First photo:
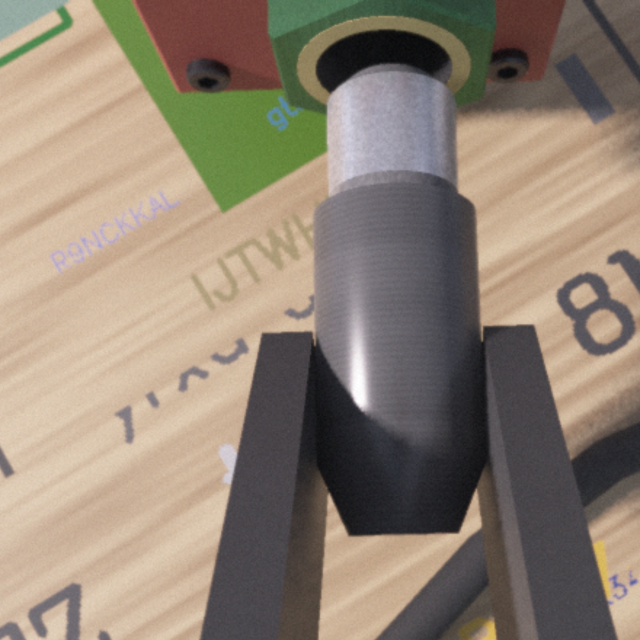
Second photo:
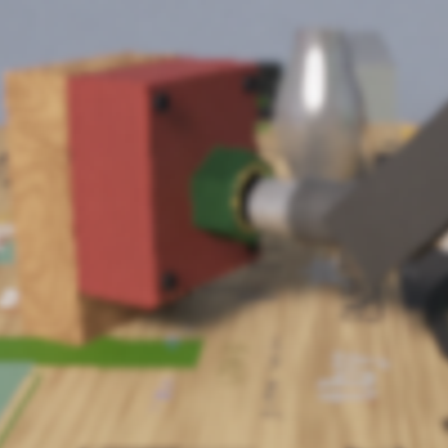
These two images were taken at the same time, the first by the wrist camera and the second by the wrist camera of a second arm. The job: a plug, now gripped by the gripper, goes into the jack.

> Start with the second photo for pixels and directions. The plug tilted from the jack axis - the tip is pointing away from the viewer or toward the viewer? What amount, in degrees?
0°

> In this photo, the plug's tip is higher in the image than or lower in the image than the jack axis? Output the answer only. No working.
lower

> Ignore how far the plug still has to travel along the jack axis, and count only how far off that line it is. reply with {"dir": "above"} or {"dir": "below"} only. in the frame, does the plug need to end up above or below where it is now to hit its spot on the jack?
{"dir": "above"}

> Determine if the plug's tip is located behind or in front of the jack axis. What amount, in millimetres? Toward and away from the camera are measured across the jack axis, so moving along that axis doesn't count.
1 mm behind
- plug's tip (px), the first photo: (390, 90)
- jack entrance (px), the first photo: (383, 71)
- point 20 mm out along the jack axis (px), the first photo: (389, 258)
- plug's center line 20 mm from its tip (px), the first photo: (396, 274)
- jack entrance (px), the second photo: (253, 198)
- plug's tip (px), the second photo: (259, 204)
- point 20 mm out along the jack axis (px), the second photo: (320, 207)
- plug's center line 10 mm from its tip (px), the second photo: (292, 208)
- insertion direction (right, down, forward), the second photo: [-0.90, -0.10, 0.43]
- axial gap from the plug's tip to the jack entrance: 1 mm
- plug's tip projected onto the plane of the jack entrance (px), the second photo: (255, 203)
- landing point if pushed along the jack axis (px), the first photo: (390, 79)
